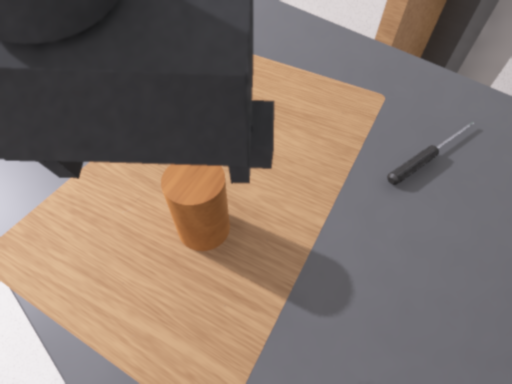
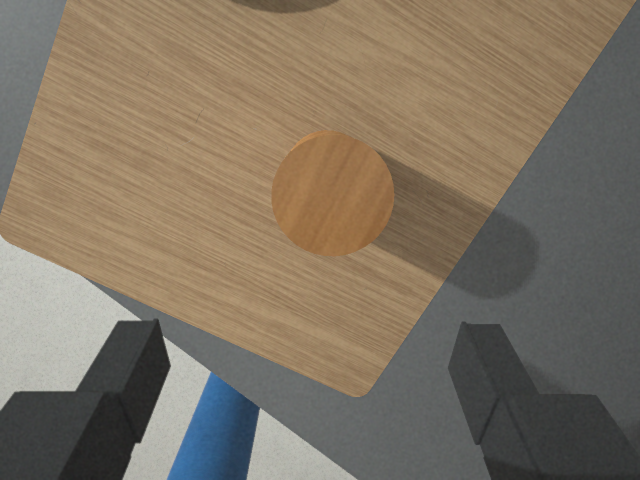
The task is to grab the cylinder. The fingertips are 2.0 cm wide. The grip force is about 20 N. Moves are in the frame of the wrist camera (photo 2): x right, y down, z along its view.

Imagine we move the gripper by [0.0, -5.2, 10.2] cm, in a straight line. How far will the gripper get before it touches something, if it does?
About 10.1 cm

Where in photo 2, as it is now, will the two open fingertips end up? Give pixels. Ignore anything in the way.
[238, 201] and [391, 204]

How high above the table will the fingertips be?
1.5 cm
